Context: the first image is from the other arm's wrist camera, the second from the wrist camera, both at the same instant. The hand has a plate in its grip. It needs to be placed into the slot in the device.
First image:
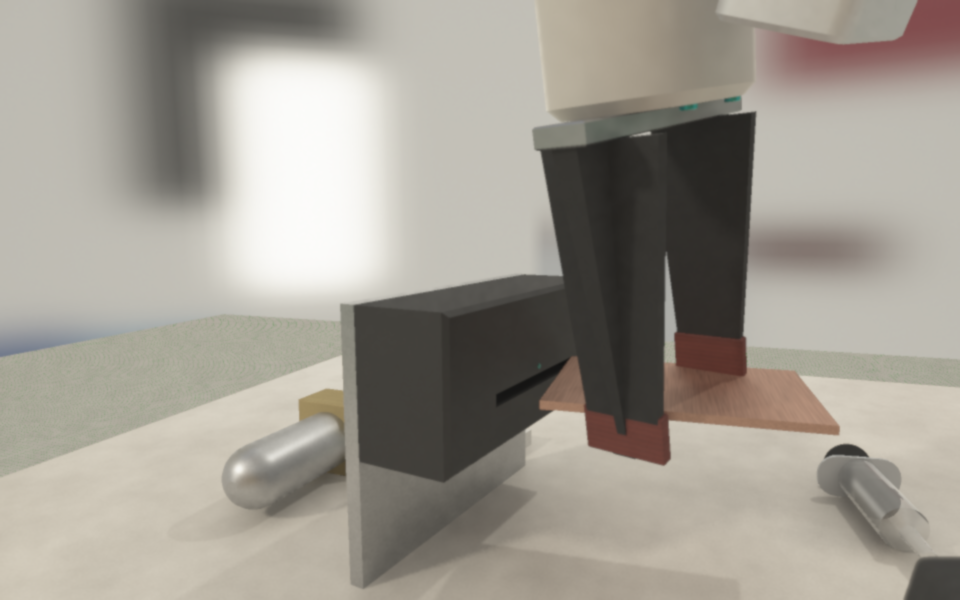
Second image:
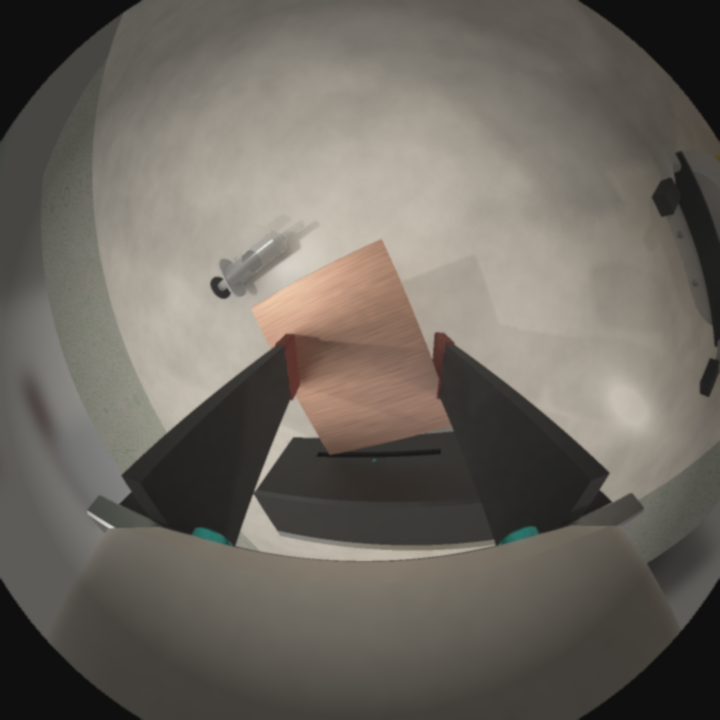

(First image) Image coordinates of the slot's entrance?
(538,378)
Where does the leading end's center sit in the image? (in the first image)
(557,379)
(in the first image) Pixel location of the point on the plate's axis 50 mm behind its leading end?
(695,389)
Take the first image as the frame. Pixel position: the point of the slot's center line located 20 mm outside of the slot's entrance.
(585,385)
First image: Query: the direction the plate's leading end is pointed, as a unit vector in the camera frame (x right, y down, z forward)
[-0.96, -0.04, 0.28]
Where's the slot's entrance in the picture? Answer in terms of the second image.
(375,454)
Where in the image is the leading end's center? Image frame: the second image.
(387,440)
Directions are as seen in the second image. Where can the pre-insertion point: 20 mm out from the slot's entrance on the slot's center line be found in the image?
(369,425)
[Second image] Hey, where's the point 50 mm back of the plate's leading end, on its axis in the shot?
(345,353)
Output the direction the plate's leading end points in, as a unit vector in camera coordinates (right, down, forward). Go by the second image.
[0.41, 0.88, 0.23]
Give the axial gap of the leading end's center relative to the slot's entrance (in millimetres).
12.0 mm
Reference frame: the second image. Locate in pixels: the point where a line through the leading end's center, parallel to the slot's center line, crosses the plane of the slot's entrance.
(390,458)
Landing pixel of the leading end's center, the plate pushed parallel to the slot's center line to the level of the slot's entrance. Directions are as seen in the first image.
(529,375)
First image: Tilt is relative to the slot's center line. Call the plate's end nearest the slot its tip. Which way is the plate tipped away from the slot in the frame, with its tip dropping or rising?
dropping
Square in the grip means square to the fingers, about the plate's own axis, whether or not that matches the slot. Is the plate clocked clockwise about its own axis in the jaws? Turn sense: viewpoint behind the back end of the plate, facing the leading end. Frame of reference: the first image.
yes
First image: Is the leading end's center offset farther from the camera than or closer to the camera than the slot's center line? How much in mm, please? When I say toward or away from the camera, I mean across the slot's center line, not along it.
closer, 9.3 mm
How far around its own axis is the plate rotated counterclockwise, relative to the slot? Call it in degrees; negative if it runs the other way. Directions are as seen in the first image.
-0.2
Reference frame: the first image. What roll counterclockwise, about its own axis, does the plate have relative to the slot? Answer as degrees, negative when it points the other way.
-0.2
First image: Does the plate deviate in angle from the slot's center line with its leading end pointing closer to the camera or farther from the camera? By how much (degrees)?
closer, 13.4°
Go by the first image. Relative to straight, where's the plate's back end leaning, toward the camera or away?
It's leaning away from the camera.
